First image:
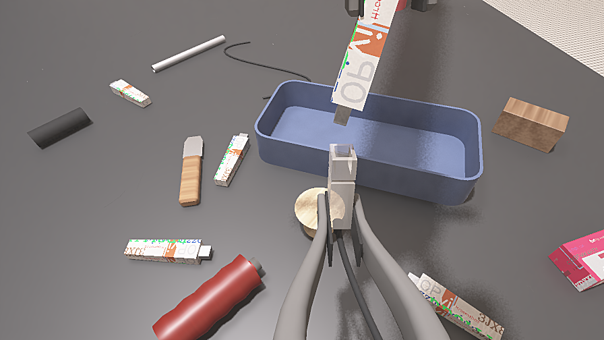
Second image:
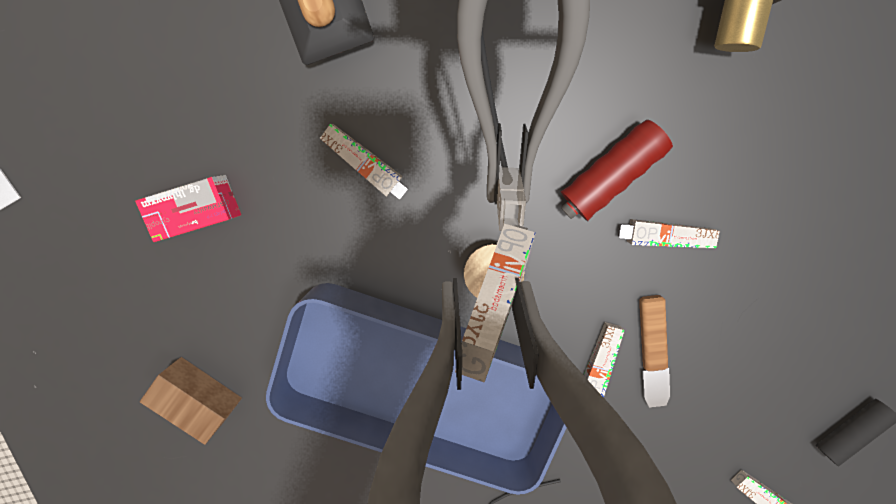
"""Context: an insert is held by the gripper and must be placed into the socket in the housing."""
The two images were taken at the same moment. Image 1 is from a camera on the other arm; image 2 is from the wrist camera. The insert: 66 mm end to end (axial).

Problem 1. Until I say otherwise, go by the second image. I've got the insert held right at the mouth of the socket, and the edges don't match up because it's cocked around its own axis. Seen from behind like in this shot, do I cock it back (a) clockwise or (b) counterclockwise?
b

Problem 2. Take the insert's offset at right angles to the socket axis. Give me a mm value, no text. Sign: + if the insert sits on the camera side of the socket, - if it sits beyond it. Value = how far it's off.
-1.9

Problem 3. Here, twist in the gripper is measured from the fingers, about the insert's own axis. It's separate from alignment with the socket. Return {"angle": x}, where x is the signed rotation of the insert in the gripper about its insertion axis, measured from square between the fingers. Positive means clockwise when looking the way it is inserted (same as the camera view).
{"angle": 8}

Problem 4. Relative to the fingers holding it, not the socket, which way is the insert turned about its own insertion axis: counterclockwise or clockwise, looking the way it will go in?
Clockwise

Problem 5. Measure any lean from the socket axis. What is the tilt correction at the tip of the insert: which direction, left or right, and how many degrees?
Left, 14°

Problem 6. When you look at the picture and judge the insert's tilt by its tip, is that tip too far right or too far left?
The tip is too far right.

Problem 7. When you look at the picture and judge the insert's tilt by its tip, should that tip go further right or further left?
The tip should go further left.

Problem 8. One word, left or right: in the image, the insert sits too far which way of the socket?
right
